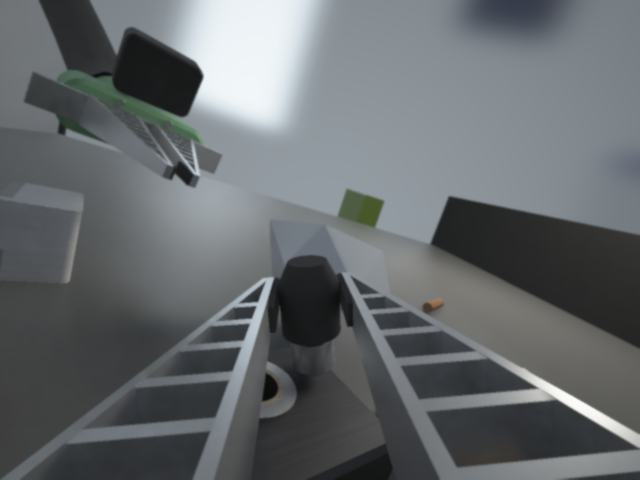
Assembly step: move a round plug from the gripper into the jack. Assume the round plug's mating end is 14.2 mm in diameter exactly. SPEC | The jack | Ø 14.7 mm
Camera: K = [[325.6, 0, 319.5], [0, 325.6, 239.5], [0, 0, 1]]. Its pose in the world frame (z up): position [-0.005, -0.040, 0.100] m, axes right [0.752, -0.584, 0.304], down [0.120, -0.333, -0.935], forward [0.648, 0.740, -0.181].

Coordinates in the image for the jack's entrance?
(254, 383)
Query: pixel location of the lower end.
(313, 367)
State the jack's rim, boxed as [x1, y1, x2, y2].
[229, 368, 278, 401]
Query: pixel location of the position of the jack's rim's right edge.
(277, 392)
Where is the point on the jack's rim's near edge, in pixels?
(246, 399)
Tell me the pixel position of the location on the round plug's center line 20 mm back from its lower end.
(310, 313)
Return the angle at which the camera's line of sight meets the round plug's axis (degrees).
55
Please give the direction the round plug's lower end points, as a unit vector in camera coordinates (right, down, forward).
[0.05, 0.97, 0.23]
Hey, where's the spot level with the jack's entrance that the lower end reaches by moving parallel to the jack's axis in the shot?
(312, 371)
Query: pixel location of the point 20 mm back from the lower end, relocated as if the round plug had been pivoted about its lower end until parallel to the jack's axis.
(332, 314)
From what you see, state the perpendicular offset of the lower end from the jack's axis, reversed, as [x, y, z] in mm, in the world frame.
[-22.6, -0.5, 0.0]
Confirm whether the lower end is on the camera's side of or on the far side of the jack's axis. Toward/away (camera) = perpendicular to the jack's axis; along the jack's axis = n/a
far side
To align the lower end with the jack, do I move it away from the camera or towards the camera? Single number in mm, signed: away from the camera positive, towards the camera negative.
-15.8
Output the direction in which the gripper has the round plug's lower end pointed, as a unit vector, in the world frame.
[0.30, -0.18, -0.94]
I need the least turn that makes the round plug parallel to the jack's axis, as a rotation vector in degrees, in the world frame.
[11, 18, 0]
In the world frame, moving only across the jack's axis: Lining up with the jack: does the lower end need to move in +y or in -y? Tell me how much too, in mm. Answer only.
0.5 mm -y
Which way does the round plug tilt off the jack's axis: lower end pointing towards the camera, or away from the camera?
away
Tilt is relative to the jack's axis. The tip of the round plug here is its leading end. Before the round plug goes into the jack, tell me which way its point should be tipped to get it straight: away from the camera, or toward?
Toward
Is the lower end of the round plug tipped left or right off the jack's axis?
right
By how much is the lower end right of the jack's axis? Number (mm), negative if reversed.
16.1
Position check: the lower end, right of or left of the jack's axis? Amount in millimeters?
16.1 mm right
